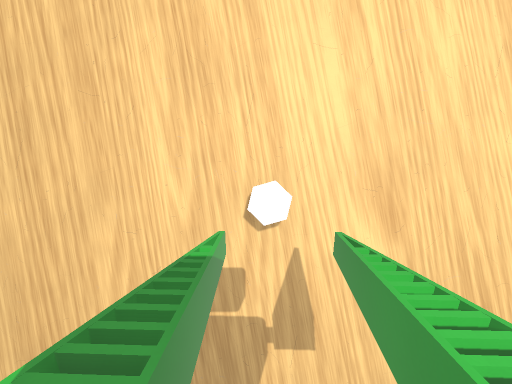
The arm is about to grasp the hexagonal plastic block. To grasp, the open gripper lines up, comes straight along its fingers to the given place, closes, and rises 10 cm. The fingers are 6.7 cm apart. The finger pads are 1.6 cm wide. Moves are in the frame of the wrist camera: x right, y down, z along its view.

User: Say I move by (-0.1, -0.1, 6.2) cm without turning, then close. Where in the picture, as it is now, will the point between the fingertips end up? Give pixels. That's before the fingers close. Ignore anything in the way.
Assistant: (271, 225)

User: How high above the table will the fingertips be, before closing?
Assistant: 1.2 cm

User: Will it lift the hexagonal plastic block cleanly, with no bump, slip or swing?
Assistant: No.

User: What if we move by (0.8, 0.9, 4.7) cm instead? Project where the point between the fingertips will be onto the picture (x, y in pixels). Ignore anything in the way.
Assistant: (283, 239)

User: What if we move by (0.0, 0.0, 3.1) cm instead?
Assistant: (274, 233)

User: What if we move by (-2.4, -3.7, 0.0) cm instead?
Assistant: (241, 183)

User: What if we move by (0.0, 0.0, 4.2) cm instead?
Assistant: (273, 230)
